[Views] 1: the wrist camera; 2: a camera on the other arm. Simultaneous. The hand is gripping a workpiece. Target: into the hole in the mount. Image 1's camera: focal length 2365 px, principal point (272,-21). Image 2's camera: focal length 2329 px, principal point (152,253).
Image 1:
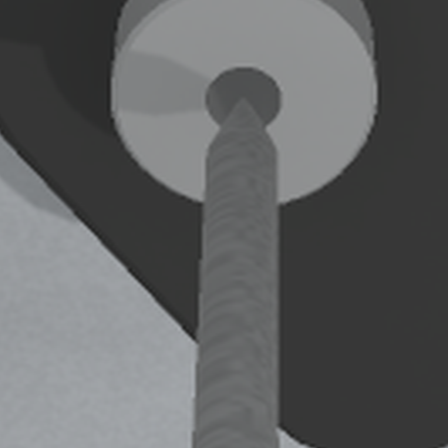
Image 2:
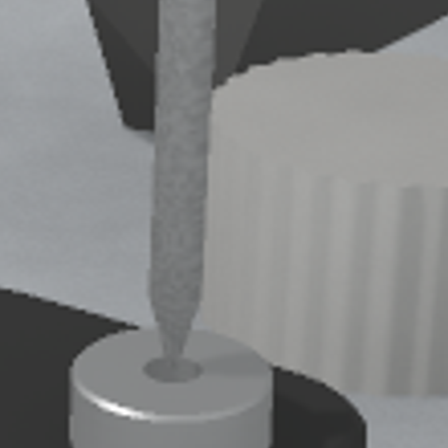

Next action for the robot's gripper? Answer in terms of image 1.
It's lined up and straight, so push it straight in.
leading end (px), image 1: (243,102)
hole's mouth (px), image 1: (243,100)
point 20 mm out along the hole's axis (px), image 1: (240,278)
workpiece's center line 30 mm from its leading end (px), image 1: (236,386)
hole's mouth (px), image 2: (172,369)
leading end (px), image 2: (172,367)
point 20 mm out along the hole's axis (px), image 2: (180,153)
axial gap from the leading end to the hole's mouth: 0.2 mm
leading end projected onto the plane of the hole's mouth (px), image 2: (172,369)
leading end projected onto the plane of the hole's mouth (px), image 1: (243,101)
